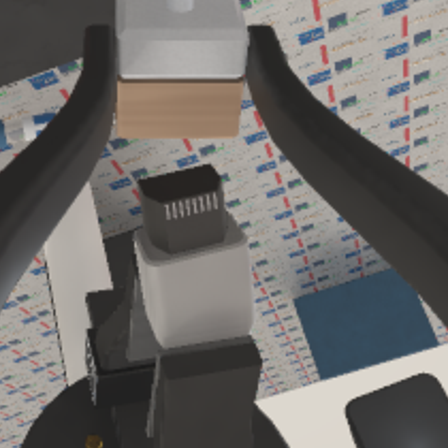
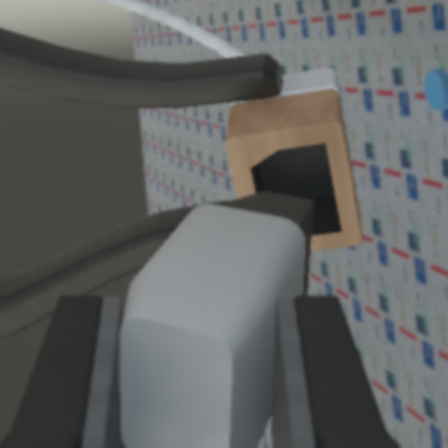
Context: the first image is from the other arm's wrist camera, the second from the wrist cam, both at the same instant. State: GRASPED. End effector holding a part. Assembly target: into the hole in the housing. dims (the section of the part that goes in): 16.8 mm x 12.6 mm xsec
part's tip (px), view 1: [181, 183]
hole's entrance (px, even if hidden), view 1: [174, 109]
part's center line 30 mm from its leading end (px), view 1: [198, 304]
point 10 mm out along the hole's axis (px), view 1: [172, 147]
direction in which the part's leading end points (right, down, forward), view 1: [-0.15, -0.93, -0.32]
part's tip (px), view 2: [269, 243]
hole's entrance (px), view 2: [295, 193]
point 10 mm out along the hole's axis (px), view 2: [296, 227]
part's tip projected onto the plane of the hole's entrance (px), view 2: [271, 186]
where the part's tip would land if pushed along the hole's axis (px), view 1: [185, 120]
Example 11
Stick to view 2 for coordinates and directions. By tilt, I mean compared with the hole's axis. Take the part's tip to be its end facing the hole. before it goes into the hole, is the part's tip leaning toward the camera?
no
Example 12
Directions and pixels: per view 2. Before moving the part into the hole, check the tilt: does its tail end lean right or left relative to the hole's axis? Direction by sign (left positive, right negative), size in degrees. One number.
16
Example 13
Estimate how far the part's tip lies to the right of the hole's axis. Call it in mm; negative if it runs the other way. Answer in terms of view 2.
-4
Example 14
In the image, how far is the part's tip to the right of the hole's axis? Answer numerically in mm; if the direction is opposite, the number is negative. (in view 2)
-4
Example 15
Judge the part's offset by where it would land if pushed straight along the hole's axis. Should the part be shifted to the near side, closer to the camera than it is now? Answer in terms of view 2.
No
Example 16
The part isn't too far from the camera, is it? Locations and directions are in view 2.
No, it isn't.
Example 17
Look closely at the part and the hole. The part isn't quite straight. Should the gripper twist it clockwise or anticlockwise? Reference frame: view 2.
anticlockwise
